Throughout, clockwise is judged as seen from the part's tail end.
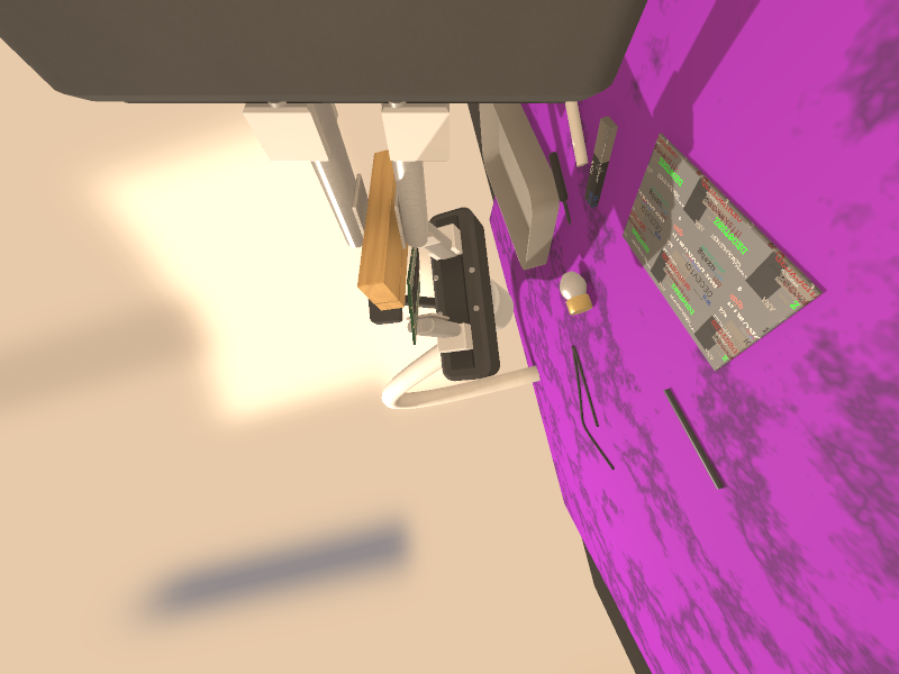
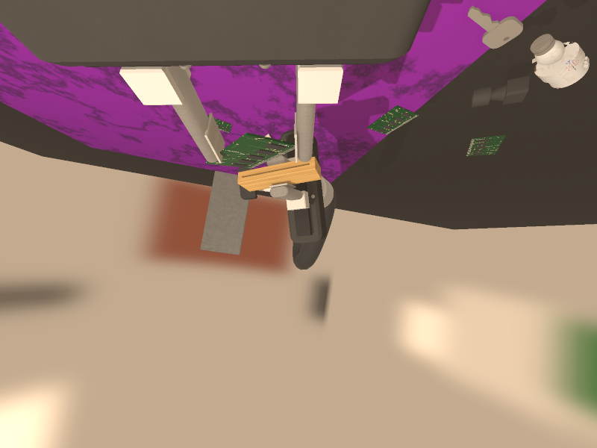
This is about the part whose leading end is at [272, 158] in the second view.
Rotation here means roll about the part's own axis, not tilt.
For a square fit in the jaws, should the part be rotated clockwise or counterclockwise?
Clockwise
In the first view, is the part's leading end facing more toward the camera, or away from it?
Toward
